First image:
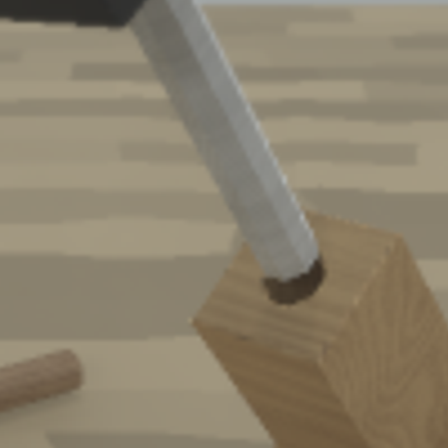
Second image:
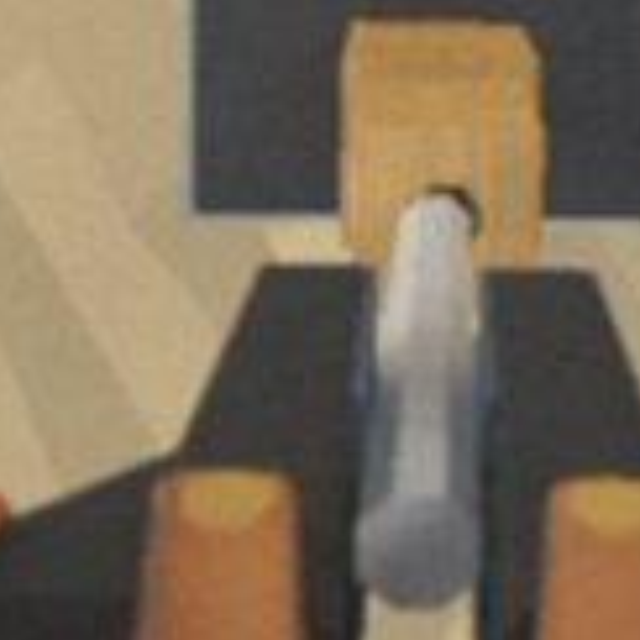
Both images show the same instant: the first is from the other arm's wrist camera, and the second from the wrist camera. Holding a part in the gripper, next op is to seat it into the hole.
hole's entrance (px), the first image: [293, 277]
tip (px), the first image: [289, 255]
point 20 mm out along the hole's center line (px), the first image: [227, 168]
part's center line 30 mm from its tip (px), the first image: [196, 76]
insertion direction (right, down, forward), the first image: [0.42, 0.55, 0.72]
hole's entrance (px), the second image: [446, 222]
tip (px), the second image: [434, 229]
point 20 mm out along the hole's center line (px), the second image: [451, 279]
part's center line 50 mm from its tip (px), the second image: [426, 397]
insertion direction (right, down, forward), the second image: [-0.04, -0.12, 0.99]
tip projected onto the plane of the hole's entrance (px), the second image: [434, 223]
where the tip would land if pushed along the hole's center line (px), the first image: [297, 269]
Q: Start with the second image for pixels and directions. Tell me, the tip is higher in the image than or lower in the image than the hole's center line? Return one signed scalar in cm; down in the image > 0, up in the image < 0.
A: +0.01
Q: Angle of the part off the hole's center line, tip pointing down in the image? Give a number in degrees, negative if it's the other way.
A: +1
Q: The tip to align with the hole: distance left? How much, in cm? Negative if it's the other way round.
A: -0.12
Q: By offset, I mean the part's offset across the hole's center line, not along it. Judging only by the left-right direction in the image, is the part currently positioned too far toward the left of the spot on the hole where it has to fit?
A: Yes
